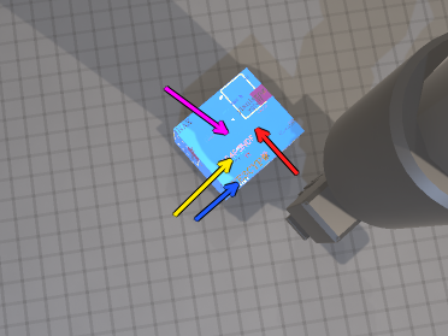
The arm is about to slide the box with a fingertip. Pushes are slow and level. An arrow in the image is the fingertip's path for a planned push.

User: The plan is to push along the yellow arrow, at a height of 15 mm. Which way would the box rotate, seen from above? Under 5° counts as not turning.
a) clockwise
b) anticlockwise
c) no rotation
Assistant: b
